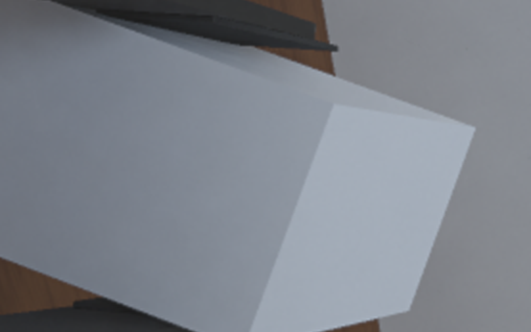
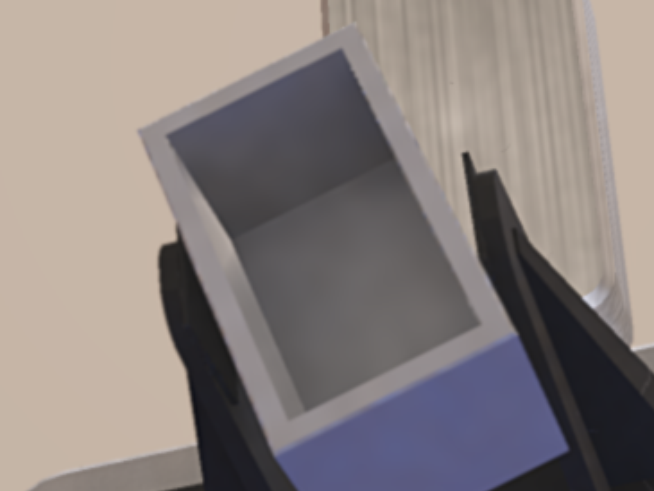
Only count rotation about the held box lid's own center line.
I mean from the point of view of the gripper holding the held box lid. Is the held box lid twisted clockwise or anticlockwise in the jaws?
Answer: clockwise
